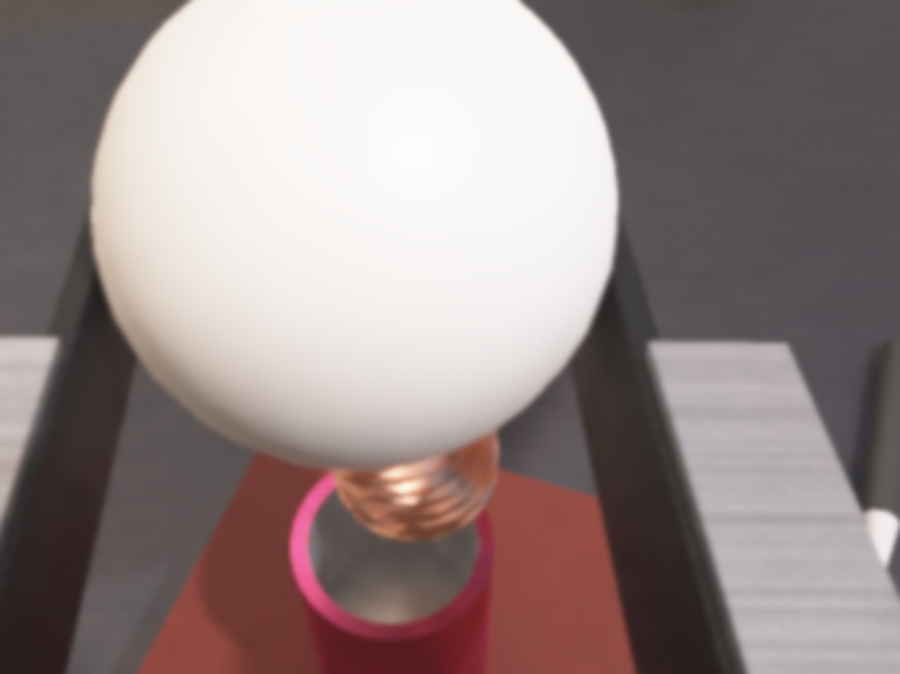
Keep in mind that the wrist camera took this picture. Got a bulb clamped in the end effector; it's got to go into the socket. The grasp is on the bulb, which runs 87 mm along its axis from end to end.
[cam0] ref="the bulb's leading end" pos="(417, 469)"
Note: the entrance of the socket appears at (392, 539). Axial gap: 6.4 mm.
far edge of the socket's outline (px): (387, 466)
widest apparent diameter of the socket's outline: 171 px
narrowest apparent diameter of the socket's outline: 156 px
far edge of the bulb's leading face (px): (412, 406)
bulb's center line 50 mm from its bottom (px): (366, 264)
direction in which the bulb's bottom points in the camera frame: [0.18, 0.64, 0.75]
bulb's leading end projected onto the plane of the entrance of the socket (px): (419, 491)
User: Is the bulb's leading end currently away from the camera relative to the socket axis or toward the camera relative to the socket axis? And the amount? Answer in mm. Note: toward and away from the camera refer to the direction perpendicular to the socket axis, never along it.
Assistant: away, 8 mm
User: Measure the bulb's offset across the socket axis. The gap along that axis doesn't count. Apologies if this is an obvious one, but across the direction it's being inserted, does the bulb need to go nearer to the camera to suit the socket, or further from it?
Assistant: nearer
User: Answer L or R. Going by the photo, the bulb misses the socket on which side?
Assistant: R
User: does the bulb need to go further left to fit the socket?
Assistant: yes
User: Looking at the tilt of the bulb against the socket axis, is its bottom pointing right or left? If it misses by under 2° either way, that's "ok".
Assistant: right
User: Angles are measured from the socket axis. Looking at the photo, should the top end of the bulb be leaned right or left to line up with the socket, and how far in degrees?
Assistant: Right, 6°
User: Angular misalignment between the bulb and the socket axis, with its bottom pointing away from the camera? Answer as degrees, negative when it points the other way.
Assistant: 3
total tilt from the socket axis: 6°
